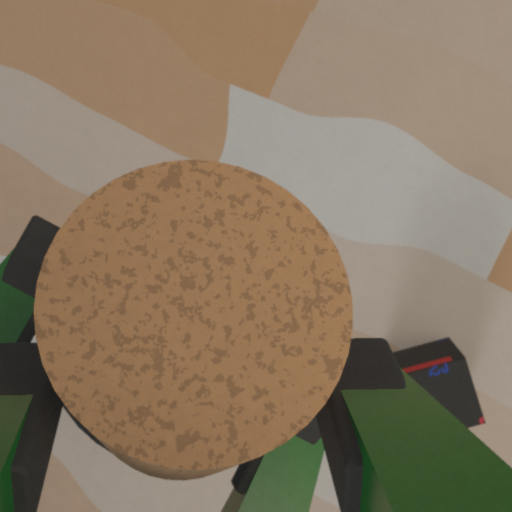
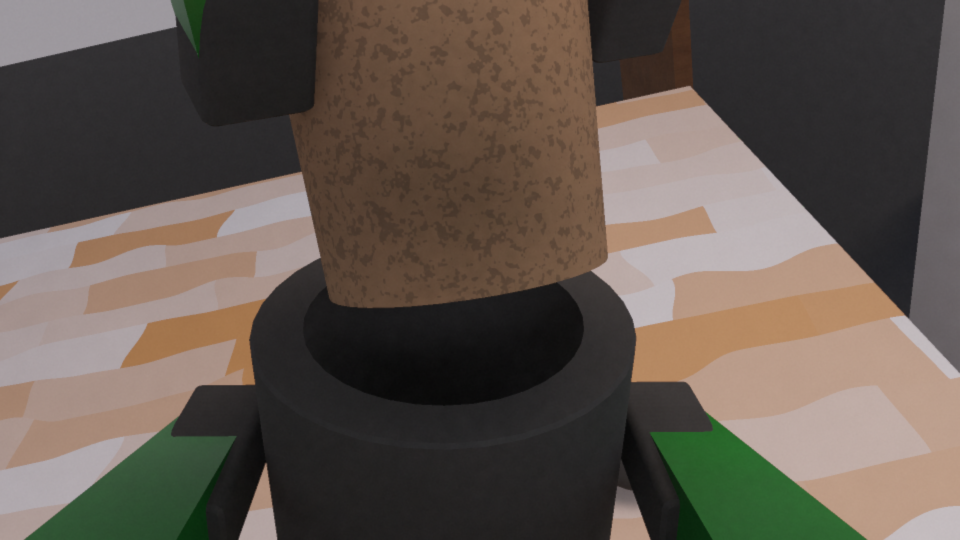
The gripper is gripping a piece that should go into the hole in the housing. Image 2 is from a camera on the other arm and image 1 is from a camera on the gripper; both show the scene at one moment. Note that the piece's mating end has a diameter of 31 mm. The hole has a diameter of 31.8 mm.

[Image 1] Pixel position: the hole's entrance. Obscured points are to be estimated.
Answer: [179, 337]
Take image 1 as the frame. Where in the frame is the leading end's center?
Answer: [180, 379]
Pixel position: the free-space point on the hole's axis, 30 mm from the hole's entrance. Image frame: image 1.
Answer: [177, 379]
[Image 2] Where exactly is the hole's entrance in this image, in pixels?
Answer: [444, 317]
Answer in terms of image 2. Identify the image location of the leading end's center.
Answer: [468, 274]
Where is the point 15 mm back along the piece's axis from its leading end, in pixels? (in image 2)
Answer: [446, 131]
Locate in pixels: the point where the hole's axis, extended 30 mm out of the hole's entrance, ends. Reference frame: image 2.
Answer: [443, 55]
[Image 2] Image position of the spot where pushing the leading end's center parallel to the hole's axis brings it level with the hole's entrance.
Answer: [467, 338]
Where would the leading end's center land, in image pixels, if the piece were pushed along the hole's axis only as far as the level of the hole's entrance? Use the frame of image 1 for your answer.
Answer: [181, 368]
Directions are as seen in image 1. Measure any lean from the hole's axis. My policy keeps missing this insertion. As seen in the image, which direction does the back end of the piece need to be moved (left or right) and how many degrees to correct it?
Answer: Left, 2 degrees
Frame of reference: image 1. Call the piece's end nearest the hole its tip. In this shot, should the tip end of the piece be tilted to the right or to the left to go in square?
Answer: It should be tilted to the right.
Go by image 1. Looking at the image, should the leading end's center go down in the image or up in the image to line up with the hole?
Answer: up
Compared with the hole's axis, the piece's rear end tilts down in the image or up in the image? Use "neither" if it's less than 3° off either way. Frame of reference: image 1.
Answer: up
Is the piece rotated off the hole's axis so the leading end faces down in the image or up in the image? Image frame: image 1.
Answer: down
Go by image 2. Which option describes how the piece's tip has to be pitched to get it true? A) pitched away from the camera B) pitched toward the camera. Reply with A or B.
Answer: A
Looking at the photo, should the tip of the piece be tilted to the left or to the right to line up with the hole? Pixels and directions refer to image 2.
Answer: To the left.
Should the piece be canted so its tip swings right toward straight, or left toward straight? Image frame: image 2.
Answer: Left
